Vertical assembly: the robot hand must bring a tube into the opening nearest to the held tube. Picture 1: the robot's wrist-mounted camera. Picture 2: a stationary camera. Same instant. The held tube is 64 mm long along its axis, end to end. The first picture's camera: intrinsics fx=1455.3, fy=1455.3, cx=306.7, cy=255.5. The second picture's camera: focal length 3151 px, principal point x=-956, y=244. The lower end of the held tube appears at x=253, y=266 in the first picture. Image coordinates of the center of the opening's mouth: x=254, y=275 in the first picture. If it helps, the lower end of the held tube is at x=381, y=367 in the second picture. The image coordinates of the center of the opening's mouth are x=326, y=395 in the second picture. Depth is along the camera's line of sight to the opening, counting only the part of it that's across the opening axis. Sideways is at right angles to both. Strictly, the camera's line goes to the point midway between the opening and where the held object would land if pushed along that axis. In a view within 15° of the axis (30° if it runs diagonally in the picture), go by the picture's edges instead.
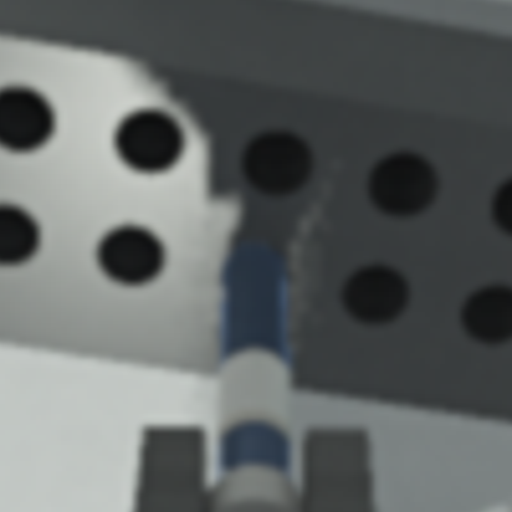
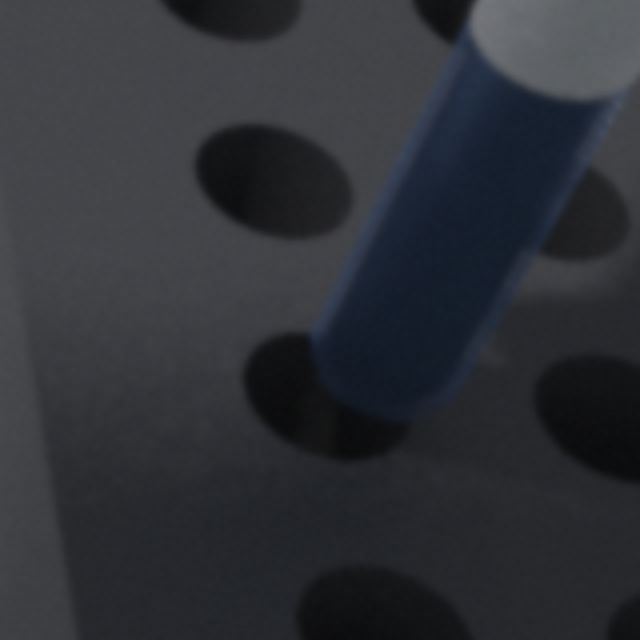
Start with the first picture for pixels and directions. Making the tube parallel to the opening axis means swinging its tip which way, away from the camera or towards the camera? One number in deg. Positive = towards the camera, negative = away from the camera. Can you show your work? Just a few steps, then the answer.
Tip at x=253, y=266
50 mm back along its center line: x=253, y=465
If it were straight, that would be at x=249, y=454
The difference has a component of 11.4 px away from the camera
At about 6.73 px/mm, that's 11.4 / 6.73 = 1.7 mm
Its rear end leans asin(1.7 / 50) = 2° that way, so its tip points towards the camera
Final answer: -2
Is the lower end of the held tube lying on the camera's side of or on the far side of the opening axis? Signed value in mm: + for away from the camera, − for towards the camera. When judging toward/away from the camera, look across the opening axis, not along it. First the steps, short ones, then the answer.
The first picture: tip at x=253, y=266, opening at x=254, y=275
The second picture: tip at x=381, y=367, opening at x=326, y=395
Let g be the gap along the axis, d the offset away from the first picture's camera, and s the offset to the right in the first picture
s ≈ -0.2 mm
In the first picture it looks -1.4 mm out along the axis: 0.47 g + 0.88 d = -1.4
In the second picture it looks 3.2 mm out along the axis: 0.7 g - 0.46 d - 0.55 s = 3.2
Solving: g = 2.5 mm, d = -2.9 mm
Final answer: -2.9
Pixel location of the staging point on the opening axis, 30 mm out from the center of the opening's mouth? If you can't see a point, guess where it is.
x=252, y=377
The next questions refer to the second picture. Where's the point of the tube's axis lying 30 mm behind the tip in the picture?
x=548, y=54
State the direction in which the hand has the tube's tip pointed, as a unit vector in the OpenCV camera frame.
[0.00, 0.64, 0.77]
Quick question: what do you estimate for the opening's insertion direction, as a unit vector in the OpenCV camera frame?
[-0.04, 0.65, 0.75]
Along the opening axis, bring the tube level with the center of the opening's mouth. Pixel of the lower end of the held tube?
x=367, y=391
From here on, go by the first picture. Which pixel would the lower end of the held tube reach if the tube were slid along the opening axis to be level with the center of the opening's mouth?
x=254, y=259
